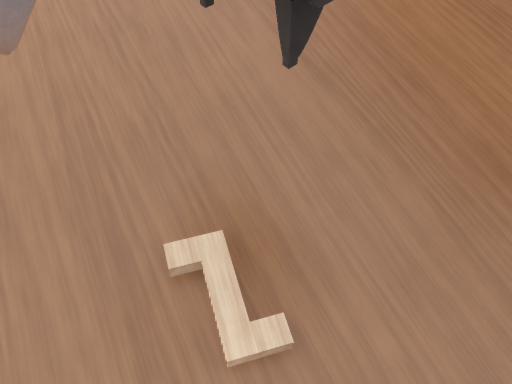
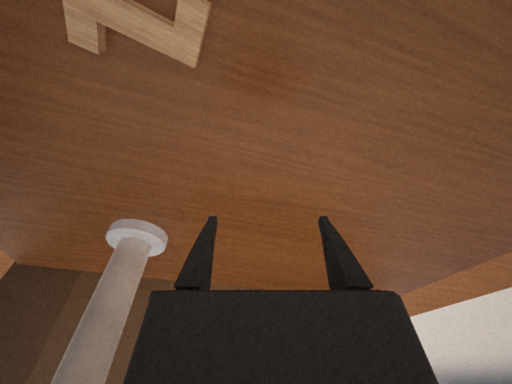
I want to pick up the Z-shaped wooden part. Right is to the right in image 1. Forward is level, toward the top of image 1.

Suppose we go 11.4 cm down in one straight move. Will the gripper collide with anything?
Yes
